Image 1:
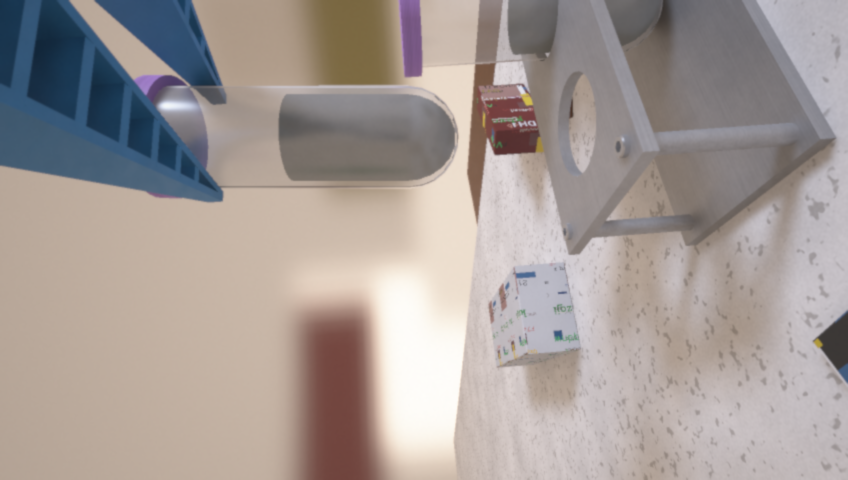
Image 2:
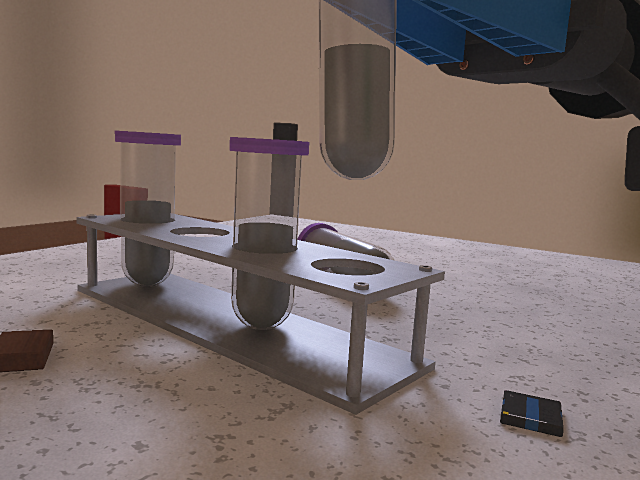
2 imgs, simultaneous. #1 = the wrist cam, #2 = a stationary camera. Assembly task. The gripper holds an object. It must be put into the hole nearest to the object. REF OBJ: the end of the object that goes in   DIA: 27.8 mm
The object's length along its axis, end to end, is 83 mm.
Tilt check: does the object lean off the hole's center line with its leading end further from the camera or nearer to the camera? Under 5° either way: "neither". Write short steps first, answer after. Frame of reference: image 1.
If it were straight, the object would be seen about 83° from end-on
It's seen about 86° from end-on
Its rear end leans 86 - 83 = 3° further from the camera, so its leading end points nearer to the camera
So: neither
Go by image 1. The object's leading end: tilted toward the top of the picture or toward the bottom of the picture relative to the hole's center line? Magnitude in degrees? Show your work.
Leading end at (457, 138)
50 mm back along its center line: (277, 138)
If it were straight, that would be at (276, 151)
The difference has a component of 12.7 px toward the top of the picture
At about 3.72 px/mm, that's 12.7 / 3.72 = 3.4 mm
Its rear end leans asin(3.4 / 50) = 4° that way, so its leading end points toward the bottom of the picture
So: down, 4°
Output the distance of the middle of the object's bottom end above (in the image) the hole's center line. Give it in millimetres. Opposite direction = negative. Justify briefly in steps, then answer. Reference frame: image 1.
Leading end at (457, 138), hole at (574, 125)
Gap along the axis ≈ 33.2 mm
Pushed straight in, it lands at (575, 130)
Its miss has a component of 5.0 px toward the bottom of the picture
Scale that way ≈ 3.67 px/mm
Offset = 5.0 / 3.67 = 1.4 mm
So: -1.4
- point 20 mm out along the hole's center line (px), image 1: (504, 130)
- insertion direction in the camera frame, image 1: [1.00, -0.08, 0.03]
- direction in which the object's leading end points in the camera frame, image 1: [1.00, 0.00, -0.01]
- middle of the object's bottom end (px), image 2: (356, 179)
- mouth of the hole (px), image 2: (347, 266)
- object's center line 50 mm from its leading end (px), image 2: (357, 40)
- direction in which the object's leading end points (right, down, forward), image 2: [0.01, 0.99, 0.12]
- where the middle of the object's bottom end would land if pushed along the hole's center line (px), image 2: (350, 267)
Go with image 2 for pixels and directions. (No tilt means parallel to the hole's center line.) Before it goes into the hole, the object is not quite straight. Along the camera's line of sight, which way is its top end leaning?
Away from the camera
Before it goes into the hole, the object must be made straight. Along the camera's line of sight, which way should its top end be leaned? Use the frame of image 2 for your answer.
Toward the camera
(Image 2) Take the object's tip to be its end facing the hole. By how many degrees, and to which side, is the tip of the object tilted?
4° to the right
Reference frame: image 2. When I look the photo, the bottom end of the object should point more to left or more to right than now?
left
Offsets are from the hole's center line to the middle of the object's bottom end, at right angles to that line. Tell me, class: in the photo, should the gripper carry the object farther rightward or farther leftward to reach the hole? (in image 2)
It should carry it farther leftward.
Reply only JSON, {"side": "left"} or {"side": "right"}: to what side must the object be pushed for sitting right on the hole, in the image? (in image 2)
{"side": "left"}
